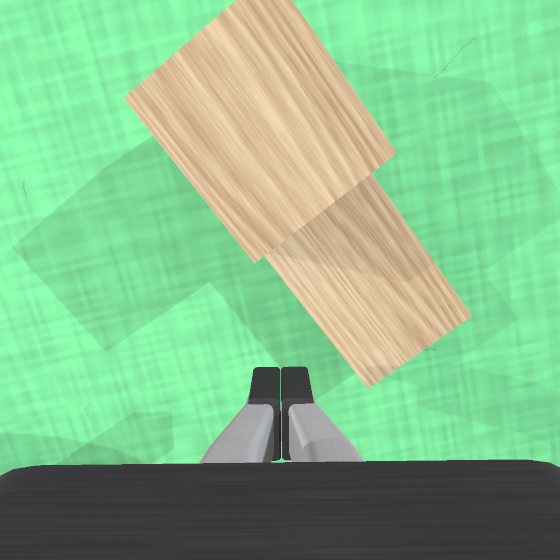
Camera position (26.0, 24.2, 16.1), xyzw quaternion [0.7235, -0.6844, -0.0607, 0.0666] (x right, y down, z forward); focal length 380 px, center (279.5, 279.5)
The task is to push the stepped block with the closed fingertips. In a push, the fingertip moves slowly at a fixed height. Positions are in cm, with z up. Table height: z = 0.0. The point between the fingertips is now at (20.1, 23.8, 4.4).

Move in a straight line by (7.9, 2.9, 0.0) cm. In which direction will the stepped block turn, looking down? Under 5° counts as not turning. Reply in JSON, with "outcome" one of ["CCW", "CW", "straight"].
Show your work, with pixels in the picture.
The push goes from (280, 393) to (195, 136).
In the picture, it goes mostly up.
The center of mass is at (298, 189). Projected to the push's height, it's at (302, 184).
The push's line passes left of the center of mass.
Pushing up, left of the center of mass, turns it clockwise.
Answer: {"outcome": "CW"}
